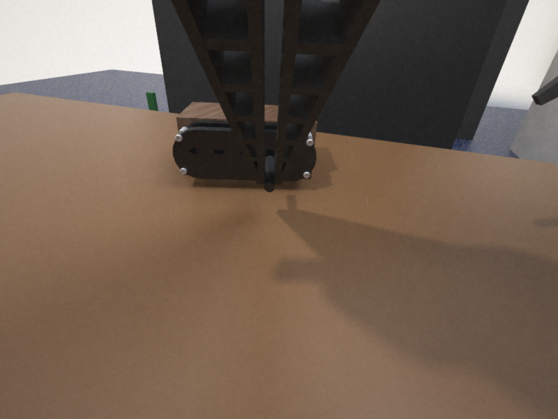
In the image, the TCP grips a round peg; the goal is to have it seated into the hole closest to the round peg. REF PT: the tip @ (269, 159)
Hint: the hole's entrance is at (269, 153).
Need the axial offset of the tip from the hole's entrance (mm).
16 mm
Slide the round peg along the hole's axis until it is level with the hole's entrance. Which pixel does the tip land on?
(270, 149)
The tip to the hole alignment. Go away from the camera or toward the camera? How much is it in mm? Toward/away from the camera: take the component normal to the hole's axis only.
Away, 3 mm
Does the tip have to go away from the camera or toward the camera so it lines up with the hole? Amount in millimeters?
Away, 3 mm
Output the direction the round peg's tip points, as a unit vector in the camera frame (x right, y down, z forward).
[-0.02, -0.53, 0.85]
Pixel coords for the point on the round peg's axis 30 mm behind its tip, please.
(269, 182)
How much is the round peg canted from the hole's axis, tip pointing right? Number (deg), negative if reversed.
-0.4
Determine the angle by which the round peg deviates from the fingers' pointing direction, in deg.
54.0 degrees
